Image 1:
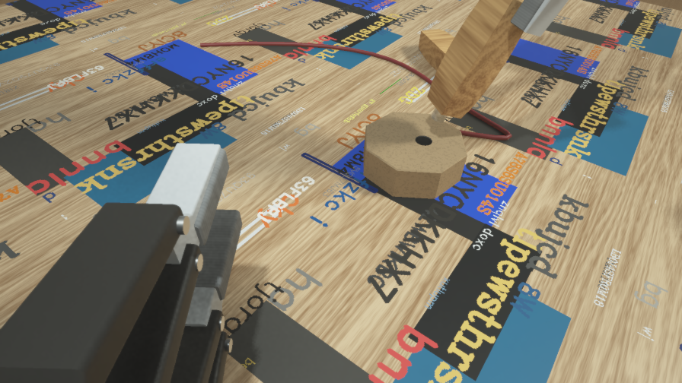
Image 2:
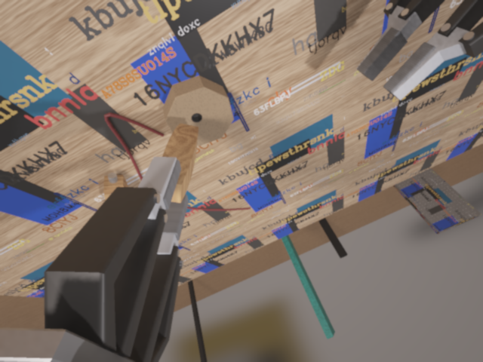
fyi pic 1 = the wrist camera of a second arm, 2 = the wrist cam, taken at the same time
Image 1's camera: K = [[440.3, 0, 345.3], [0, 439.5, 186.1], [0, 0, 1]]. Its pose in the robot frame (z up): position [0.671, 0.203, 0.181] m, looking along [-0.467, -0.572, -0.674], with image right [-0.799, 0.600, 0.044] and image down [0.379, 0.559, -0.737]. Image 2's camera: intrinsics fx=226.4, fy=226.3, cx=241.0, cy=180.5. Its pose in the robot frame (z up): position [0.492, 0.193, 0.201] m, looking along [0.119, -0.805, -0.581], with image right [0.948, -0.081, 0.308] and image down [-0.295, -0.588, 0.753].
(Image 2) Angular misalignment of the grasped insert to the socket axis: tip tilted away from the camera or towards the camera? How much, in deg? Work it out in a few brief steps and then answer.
Tip at (190, 129)
30 mm back along its center line: (183, 149)
If it were straight, that would be at (196, 151)
The difference has a component of 4.2 px towards the camera
At about 0.91 px/mm, that's 4.2 / 0.91 = 4.6 mm
Its rear end leans asin(4.6 / 30) = 9° that way, so its tip points away from the camera
Answer: away, 9 degrees
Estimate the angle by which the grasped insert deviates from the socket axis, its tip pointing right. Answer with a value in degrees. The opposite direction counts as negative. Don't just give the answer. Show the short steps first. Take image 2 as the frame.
Tip at (190, 129)
30 mm back along its center line: (183, 149)
If it were straight, that would be at (196, 151)
The difference has a component of 11.7 px left
At about 1.25 px/mm, that's 11.7 / 1.25 = 9.4 mm
Its rear end leans asin(9.4 / 30) = 18° that way, so its tip points right
Answer: 18
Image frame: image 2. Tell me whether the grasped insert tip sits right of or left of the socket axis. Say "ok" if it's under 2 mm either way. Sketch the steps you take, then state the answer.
Tip at (190, 129), socket at (196, 117)
Gap along the axis ≈ 12.7 mm
Pushed straight in, it lands at (188, 120)
Its miss has a component of 9.2 px left
Scale that way ≈ 1.08 px/mm
Offset = 9.2 / 1.08 = 8.5 mm
Answer: left
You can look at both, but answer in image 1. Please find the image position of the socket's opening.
(423, 140)
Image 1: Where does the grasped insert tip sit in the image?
(436, 118)
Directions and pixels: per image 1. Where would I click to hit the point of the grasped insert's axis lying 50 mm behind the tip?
(483, 44)
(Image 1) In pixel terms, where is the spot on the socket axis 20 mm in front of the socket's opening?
(429, 113)
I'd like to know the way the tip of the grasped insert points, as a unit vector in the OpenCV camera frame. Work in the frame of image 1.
[-0.38, 0.72, 0.58]
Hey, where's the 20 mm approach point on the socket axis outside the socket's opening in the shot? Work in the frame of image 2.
(201, 131)
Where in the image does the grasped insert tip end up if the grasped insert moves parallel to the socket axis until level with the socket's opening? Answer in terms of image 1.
(433, 135)
